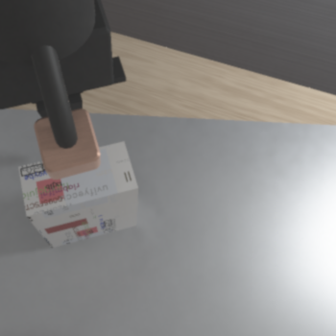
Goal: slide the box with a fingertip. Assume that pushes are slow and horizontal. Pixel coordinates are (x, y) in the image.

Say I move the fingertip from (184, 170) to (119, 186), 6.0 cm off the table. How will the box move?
It slides along with almost no turn.
